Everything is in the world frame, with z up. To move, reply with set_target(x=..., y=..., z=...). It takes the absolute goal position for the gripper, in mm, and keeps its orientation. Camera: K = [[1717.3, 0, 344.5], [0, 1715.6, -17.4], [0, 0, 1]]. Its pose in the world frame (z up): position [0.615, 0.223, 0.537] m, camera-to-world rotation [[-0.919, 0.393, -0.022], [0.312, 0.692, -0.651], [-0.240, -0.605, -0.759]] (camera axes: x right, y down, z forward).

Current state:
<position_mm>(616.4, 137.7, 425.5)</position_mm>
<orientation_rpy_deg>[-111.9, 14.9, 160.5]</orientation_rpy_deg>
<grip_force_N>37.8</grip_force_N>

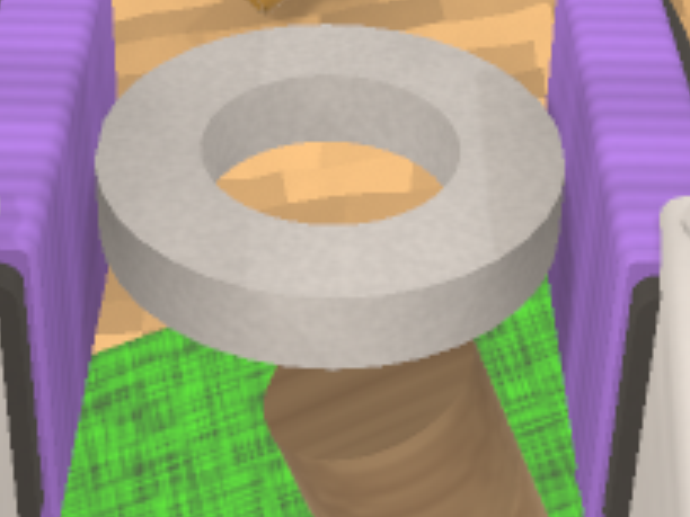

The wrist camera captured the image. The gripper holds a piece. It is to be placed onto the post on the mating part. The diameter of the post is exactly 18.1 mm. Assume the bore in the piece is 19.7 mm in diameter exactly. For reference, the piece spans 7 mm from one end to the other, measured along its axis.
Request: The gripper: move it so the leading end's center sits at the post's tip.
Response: set_target(x=618.9, y=144.3, z=411.8)
